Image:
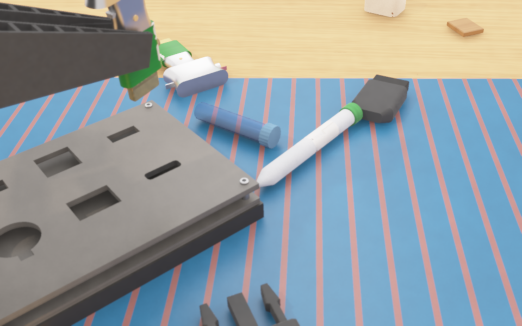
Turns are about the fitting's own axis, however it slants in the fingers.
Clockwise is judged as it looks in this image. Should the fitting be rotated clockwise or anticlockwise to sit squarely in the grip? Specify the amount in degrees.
16° clockwise
